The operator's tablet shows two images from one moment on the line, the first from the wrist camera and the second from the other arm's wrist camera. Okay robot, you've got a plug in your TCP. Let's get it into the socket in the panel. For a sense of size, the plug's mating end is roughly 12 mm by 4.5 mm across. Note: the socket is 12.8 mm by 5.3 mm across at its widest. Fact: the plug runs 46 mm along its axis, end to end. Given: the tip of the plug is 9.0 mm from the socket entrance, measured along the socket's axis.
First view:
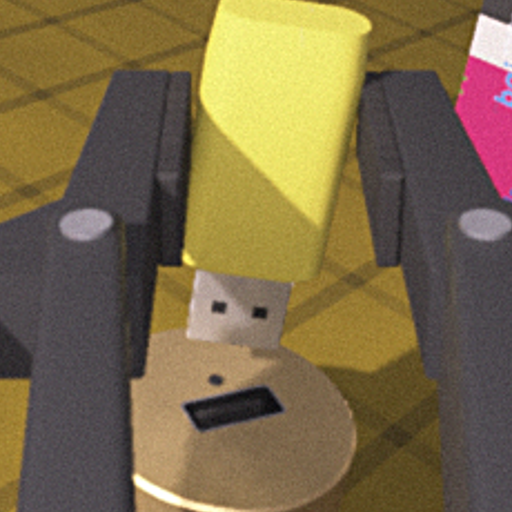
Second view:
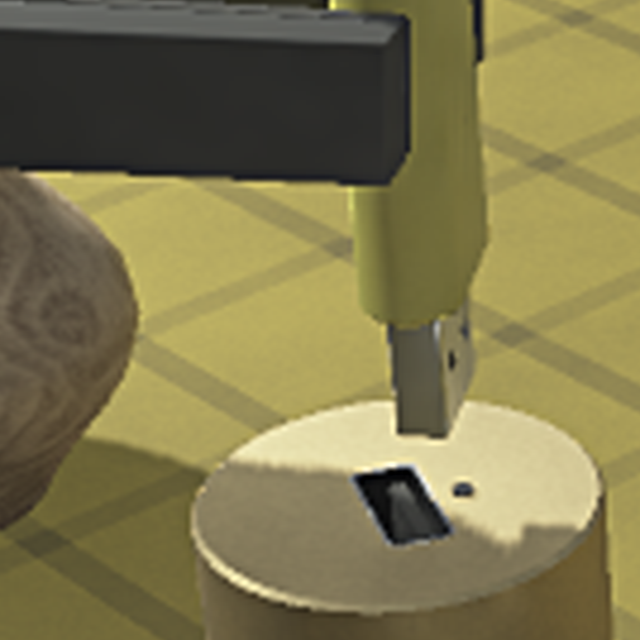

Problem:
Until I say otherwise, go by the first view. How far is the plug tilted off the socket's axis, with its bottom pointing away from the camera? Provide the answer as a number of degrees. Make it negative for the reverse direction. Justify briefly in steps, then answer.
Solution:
Bottom at [232, 335]
30 mm back along its center line: [271, 135]
If it were straight, that would be at [271, 135]
The difference has a component of 0.0 px farther from the camera
At about 3.84 px/mm, that's 0.0 / 3.84 = 0.0 mm
Its back end leans asin(0.0 / 30) = 0° that way
So: 0
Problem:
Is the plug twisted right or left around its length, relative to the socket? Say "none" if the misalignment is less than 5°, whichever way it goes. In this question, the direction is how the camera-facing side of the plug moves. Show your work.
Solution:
Across its bottom, its midline runs from [187, 328] to [277, 341]
Matched to the socket, that would run from [191, 343] to [272, 327]
So it's rolled about 28° left
So: Left
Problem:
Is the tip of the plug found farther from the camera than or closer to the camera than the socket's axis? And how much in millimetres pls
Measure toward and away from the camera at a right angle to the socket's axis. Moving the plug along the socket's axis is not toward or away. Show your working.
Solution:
The first view: bottom at [232, 335], socket at [233, 407]
The second view: bottom at [437, 404], socket at [401, 504]
Let g be the gap along the axis, d the offset away from the first view's camera, and s the offset to the right in the first view
s ≈ -2.0 mm
In the first view it looks 9.0 mm out along the axis: 0.77 g + 0.64 d = 9.0
In the second view it looks 3.8 mm across the axis (right is positive): 0.93 d - 0.36 s = 3.8
Solving: g = 8.9 mm, d = 3.3 mm
So: 3.3 mm farther
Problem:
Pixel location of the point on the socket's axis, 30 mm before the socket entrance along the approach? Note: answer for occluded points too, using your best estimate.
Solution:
[272, 215]
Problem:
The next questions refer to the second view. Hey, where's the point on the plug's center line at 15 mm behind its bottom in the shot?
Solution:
[422, 243]
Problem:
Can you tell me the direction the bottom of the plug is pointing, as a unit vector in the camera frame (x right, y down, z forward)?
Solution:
[0.05, 0.83, 0.56]
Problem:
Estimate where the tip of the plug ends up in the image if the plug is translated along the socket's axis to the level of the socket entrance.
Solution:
[445, 496]
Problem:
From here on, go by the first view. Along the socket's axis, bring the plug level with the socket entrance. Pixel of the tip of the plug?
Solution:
[222, 389]
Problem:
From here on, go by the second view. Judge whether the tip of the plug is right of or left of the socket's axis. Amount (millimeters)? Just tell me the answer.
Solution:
3.7 mm right
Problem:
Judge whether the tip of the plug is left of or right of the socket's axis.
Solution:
Right
